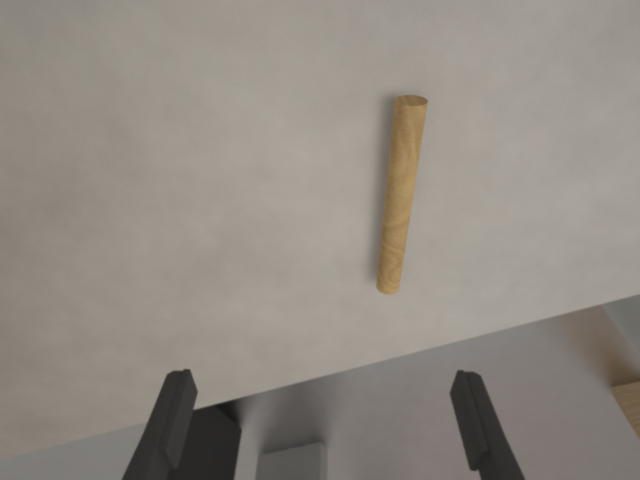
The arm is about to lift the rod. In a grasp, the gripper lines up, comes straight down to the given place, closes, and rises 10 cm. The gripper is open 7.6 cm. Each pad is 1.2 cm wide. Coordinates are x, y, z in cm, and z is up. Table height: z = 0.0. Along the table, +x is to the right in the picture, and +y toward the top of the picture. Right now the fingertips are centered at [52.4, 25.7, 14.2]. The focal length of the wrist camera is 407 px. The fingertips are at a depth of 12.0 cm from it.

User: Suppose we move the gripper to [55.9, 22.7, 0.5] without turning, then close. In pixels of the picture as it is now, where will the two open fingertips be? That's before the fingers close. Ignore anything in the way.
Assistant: [318, 207] and [445, 207]

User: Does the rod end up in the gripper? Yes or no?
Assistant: Yes
